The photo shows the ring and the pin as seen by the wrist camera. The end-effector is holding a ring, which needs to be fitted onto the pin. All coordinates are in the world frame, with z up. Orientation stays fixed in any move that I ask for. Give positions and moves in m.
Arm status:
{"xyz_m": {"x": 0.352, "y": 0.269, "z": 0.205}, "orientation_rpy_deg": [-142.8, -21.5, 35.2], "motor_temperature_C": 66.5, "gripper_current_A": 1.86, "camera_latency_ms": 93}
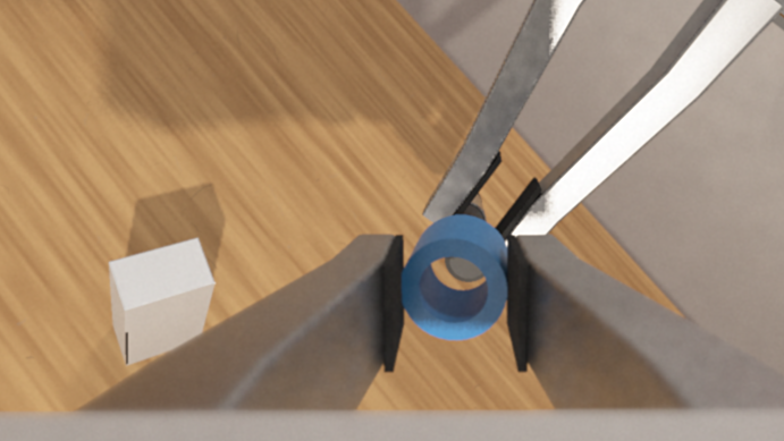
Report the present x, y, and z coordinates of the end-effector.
{"x": 0.352, "y": 0.269, "z": 0.205}
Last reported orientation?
[-142.8, -21.5, 35.2]
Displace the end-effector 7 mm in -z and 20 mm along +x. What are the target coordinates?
{"x": 0.372, "y": 0.269, "z": 0.198}
